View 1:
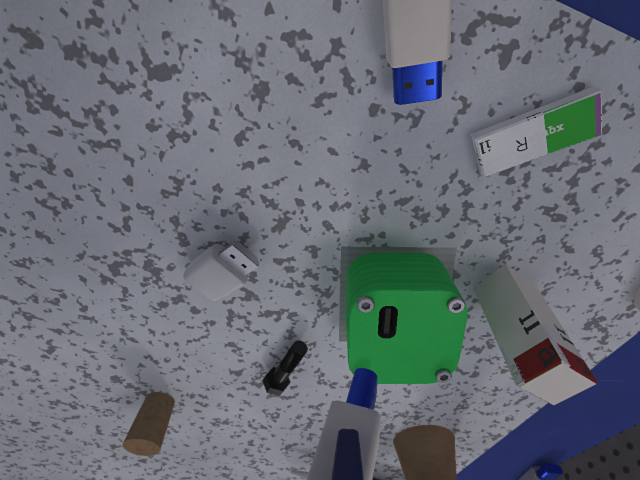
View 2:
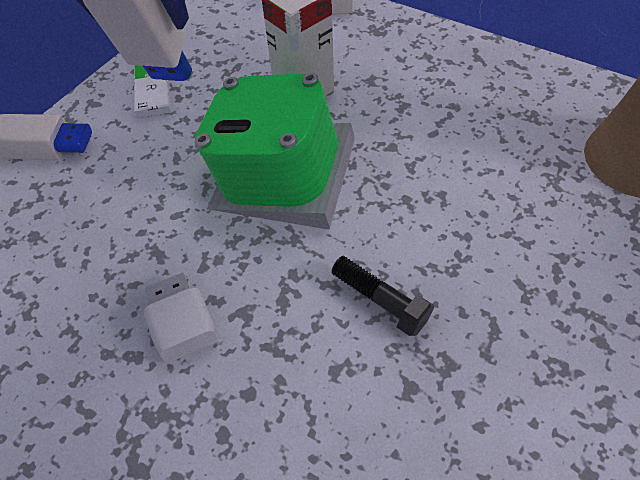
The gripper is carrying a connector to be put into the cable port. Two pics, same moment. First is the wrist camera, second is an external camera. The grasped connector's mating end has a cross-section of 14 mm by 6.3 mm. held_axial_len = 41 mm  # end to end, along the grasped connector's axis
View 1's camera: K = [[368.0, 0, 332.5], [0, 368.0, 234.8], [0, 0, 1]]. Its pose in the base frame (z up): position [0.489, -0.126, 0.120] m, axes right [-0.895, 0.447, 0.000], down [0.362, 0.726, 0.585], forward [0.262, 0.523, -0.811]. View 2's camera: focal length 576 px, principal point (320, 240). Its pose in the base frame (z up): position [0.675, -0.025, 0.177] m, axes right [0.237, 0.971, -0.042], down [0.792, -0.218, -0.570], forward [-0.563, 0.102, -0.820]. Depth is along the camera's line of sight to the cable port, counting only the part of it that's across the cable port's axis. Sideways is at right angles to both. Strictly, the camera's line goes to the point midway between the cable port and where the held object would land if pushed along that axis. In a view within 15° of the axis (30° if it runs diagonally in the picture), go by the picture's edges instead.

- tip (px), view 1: (365, 384)
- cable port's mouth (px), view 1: (387, 322)
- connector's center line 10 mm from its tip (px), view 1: (357, 418)
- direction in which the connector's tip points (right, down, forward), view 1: [0.29, -0.55, 0.79]
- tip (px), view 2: (170, 71)
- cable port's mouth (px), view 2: (232, 126)
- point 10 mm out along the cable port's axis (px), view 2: (222, 104)
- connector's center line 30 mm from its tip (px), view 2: (128, 4)
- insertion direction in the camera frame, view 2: [0.23, 0.59, 0.77]
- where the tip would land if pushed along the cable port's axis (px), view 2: (210, 147)
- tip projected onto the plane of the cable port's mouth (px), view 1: (358, 311)
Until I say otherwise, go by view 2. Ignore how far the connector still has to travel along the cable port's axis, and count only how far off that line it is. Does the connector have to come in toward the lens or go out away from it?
out
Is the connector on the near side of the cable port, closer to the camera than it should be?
Yes
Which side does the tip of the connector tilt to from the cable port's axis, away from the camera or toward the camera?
away
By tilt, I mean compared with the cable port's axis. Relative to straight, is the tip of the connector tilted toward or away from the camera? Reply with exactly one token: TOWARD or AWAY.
AWAY
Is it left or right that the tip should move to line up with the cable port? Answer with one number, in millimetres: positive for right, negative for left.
10.3
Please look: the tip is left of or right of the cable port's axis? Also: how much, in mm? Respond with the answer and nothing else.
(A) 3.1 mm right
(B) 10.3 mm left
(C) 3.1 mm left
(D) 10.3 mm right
B
